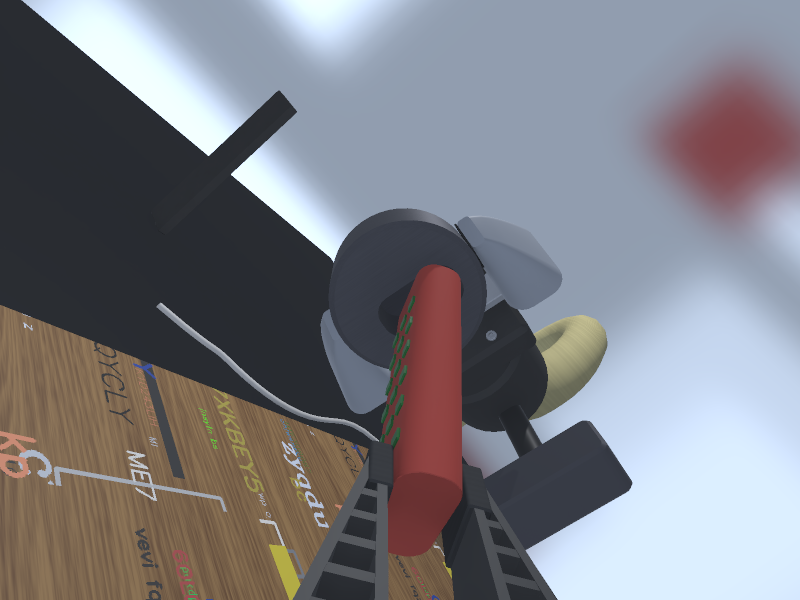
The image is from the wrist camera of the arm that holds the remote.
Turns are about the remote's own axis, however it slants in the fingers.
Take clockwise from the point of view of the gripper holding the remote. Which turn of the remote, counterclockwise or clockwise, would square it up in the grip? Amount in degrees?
counterclockwise, 2.8°
